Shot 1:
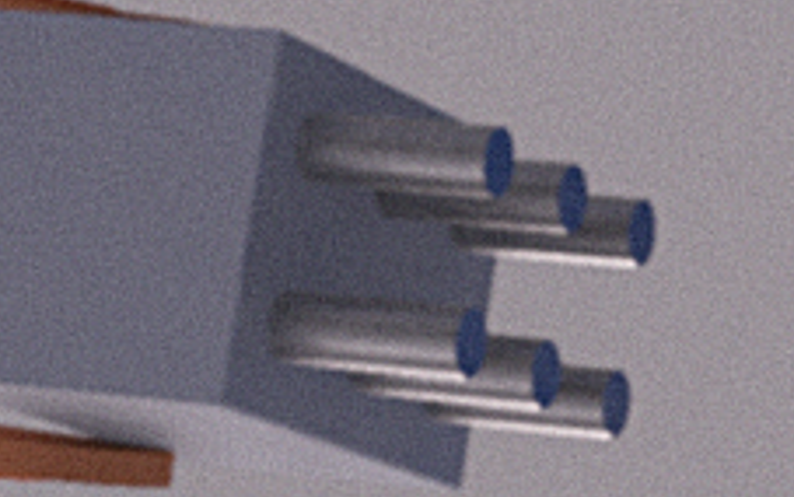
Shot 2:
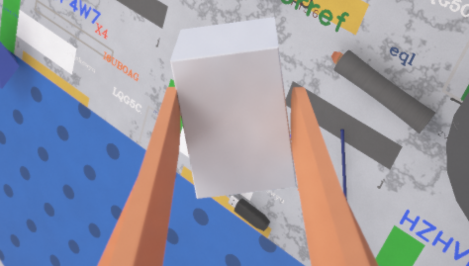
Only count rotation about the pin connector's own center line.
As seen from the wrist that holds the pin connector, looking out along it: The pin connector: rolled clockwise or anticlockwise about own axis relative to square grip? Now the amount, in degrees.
8° anticlockwise
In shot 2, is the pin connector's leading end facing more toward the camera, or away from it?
away
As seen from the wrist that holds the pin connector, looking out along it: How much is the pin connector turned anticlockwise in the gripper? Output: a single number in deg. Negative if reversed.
8
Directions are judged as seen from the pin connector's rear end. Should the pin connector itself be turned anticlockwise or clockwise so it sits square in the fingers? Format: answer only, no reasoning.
clockwise
